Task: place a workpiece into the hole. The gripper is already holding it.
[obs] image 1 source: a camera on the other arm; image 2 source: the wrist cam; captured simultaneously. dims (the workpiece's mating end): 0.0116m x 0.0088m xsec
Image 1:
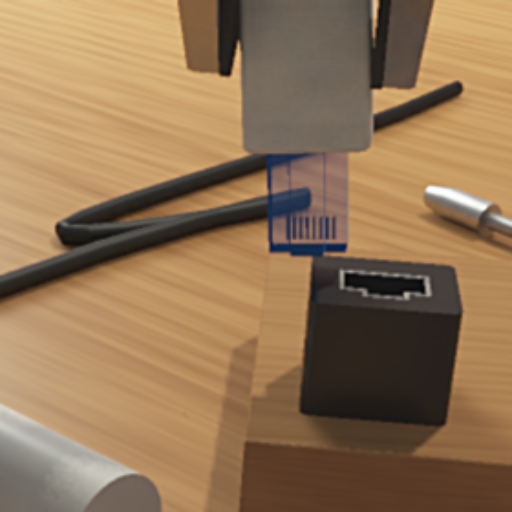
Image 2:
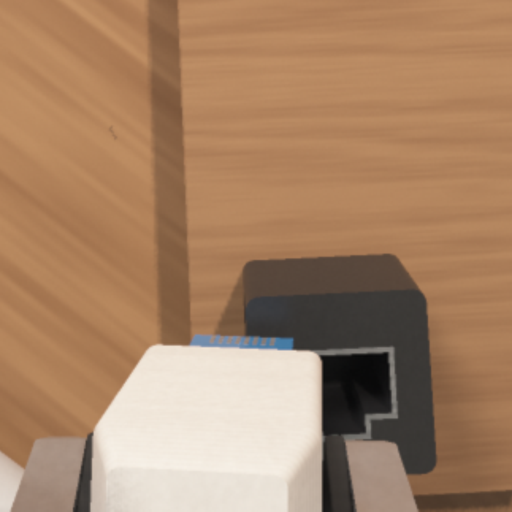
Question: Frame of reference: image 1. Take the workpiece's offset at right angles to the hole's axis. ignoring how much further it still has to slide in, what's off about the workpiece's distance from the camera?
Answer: it's too far
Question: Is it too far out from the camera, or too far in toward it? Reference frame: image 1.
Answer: Too far out from the camera, 3 mm.
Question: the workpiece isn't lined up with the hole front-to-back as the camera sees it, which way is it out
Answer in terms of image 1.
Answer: back, away from the camera
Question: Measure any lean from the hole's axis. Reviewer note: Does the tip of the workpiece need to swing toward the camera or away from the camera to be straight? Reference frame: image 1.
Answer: The tip needs to swing 5° away from the camera.
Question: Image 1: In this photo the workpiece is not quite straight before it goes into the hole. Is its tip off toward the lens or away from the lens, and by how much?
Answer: Toward the lens, 5°
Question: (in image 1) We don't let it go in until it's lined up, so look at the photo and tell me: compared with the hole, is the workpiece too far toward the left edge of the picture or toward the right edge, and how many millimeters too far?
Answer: Toward the left edge, 12 mm
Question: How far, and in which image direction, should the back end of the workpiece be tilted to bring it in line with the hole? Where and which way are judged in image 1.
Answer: 6° to the right
